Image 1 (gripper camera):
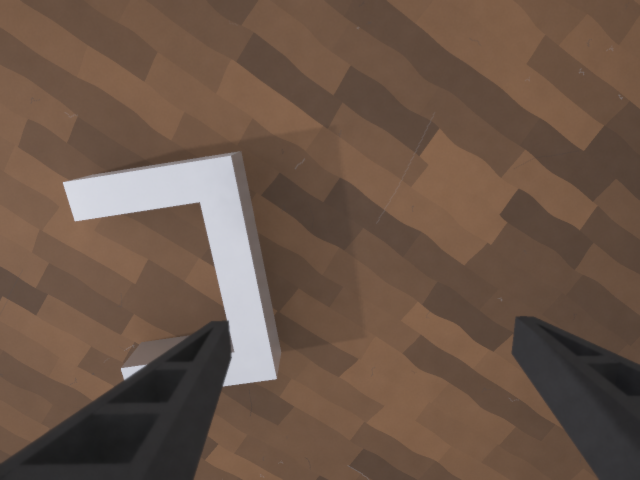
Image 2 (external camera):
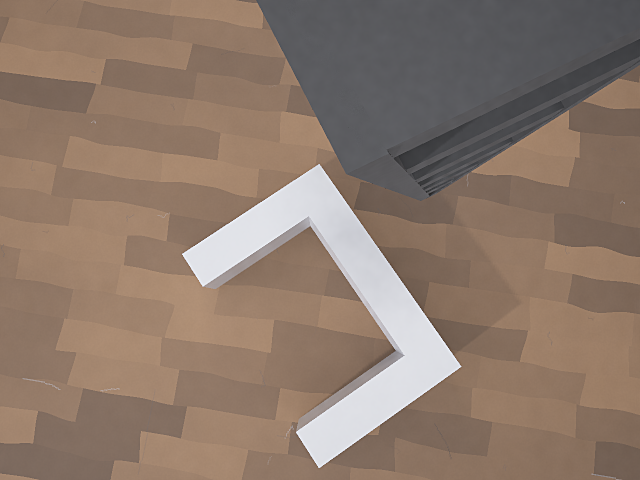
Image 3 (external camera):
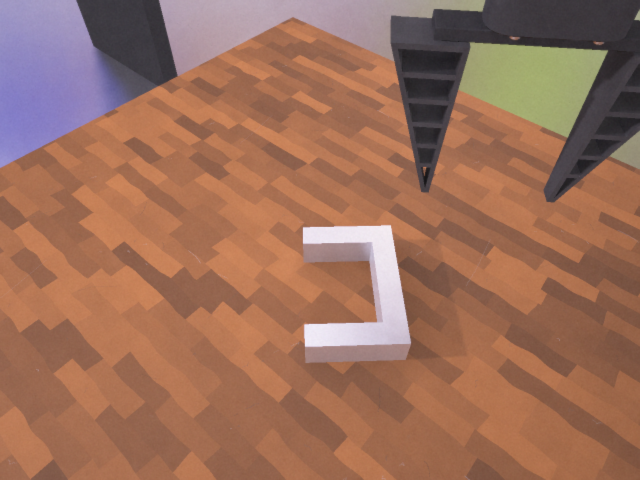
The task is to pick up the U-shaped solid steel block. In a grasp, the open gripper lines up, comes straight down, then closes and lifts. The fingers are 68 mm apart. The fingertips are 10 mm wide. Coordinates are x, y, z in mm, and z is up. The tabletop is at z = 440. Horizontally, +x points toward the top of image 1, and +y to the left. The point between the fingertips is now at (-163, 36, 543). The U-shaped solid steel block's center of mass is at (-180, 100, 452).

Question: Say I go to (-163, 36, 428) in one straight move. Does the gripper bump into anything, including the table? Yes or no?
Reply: Yes
